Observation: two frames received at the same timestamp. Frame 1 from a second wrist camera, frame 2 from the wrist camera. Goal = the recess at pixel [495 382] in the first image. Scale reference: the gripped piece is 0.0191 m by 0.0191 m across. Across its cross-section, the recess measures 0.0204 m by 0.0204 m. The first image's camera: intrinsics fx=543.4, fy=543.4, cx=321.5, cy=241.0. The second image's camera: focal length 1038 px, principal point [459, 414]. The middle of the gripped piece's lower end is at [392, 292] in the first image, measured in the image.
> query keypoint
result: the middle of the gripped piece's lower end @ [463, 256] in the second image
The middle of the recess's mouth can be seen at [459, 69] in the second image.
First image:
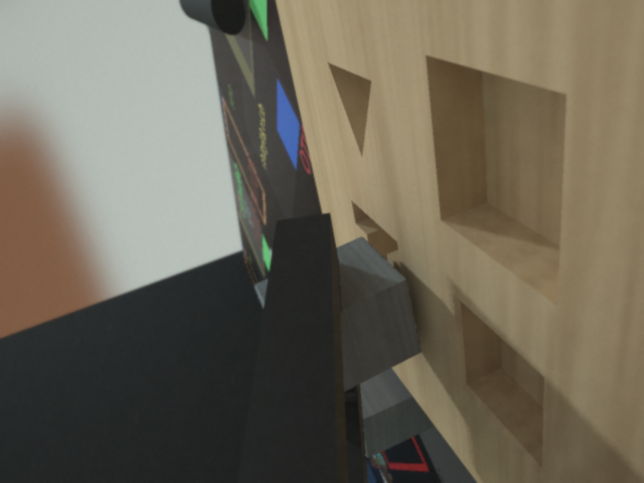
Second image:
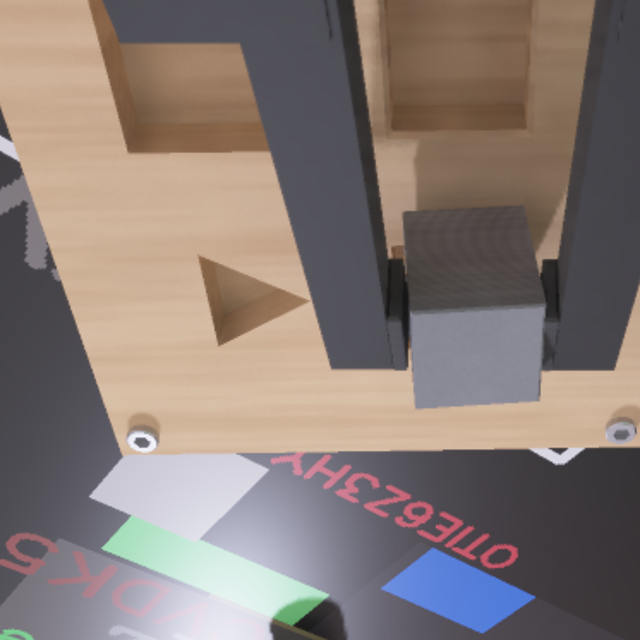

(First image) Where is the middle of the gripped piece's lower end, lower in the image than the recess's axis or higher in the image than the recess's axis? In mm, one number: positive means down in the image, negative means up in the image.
-21.9
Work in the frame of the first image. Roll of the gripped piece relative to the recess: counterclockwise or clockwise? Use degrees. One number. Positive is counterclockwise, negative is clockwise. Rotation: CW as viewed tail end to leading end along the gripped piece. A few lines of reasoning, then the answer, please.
Across its leading end, its midline runs from [383, 255] to [400, 325]
Matched to the recess, that would run from [383, 255] to [400, 325]
So it's rolled about 0°
=> 0
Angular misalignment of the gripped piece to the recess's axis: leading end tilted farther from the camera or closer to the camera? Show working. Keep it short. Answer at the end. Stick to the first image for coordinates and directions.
If it were straight, the gripped piece would be seen about 73° from end-on
It's seen about 75° from end-on
Its tail end leans 75 - 73 = 2° farther from the camera, so its leading end points closer to the camera
=> closer
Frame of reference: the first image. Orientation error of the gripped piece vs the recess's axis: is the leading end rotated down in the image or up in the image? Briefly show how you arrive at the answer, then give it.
Leading end at [392, 292]
10 mm back along its center line: [349, 312]
If it were straight, that would be at [348, 310]
The difference has a component of 2.6 px down in the image
At about 4.92 px/mm, that's 2.6 / 4.92 = 0.5 mm
Its tail end leans asin(0.5 / 10) = 3° that way, so its leading end points up in the image
=> up
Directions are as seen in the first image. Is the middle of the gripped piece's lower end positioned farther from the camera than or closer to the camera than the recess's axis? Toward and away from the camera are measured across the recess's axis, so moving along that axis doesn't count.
farther
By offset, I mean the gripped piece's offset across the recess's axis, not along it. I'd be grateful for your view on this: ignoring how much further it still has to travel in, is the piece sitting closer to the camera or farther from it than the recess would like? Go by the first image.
farther
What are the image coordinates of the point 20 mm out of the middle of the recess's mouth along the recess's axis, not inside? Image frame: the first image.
[385, 434]
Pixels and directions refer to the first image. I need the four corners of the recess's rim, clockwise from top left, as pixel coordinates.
[455, 300], [540, 377], [538, 470], [462, 385]
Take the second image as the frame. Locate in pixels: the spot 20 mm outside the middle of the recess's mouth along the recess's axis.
[461, 143]
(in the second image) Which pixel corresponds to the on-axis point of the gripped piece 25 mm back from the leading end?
[478, 358]
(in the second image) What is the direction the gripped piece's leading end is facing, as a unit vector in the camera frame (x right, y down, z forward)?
[-0.08, -0.70, 0.71]
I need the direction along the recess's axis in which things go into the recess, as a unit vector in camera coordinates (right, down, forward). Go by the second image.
[-0.02, -0.71, 0.70]
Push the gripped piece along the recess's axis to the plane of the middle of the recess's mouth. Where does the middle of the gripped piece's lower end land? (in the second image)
[462, 247]
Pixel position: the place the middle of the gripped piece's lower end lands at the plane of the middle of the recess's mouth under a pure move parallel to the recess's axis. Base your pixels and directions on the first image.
[402, 287]
